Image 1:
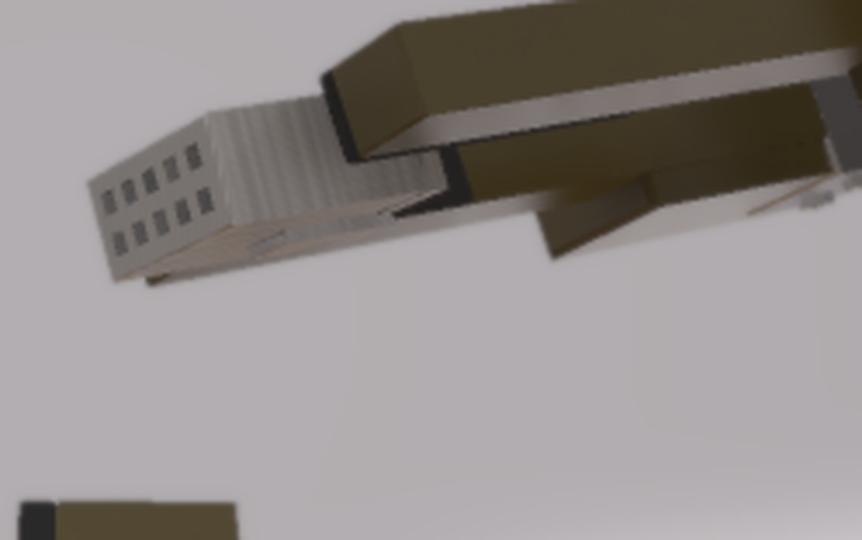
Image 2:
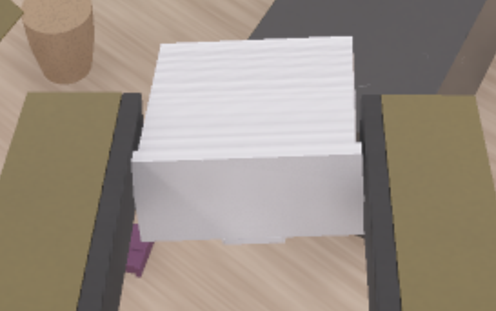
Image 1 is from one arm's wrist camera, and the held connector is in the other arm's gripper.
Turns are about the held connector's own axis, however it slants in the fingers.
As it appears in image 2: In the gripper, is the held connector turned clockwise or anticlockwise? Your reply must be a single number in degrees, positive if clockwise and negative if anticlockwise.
-4
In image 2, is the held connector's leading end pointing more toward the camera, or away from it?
away
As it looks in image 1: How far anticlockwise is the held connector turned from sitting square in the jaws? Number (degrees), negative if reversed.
-4
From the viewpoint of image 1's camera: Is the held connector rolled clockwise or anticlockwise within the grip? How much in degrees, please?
4 degrees clockwise
